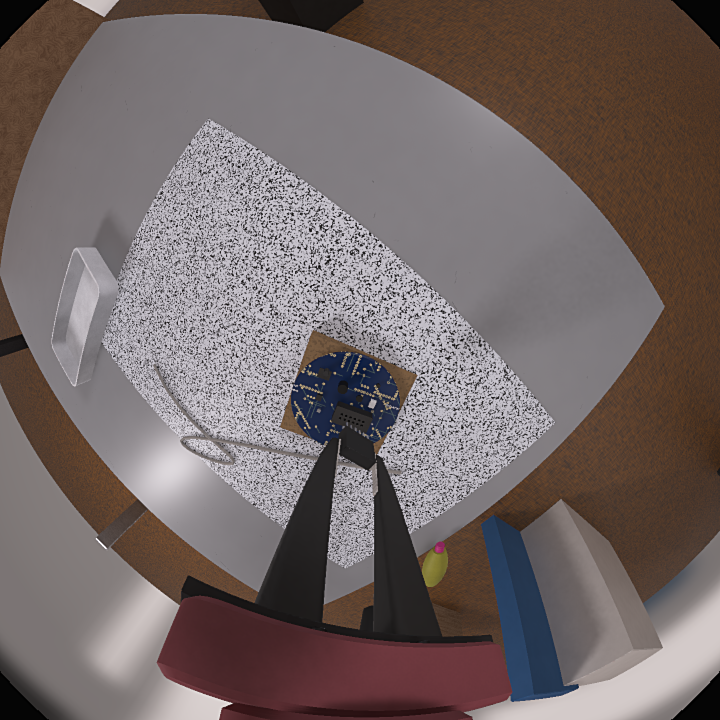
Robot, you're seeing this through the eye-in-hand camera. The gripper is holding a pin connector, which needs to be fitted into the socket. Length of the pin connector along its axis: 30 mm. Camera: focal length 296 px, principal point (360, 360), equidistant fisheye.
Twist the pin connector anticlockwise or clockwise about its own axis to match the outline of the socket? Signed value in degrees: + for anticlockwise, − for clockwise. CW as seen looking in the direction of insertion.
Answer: 17

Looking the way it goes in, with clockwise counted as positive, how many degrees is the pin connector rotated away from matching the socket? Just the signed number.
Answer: +17

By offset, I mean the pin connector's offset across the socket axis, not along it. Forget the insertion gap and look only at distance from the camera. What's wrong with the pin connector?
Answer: Too close to the camera.

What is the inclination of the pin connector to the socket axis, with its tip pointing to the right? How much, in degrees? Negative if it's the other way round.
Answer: -3

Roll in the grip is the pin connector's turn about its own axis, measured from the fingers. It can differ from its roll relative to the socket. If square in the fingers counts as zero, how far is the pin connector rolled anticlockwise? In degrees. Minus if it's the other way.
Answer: -11

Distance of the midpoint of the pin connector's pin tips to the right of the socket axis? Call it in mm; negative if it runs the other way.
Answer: 3.2

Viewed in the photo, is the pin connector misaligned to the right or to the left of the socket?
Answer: Right

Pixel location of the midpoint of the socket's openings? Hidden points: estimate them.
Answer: (351, 420)

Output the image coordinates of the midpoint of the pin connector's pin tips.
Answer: (355, 431)

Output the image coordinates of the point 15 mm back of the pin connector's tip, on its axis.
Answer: (356, 444)

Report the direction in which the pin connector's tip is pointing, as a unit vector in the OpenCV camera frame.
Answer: [-0.05, -0.33, 0.94]

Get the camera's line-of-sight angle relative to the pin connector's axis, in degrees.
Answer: 33

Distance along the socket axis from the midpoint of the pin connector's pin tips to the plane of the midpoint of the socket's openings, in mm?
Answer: 27.9 mm

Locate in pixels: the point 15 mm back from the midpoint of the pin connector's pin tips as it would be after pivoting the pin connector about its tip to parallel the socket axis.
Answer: (355, 444)

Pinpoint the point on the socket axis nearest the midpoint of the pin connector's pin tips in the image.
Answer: (350, 440)

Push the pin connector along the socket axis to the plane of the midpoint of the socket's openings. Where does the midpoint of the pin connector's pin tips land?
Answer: (356, 411)

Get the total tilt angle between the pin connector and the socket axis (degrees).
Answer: 4
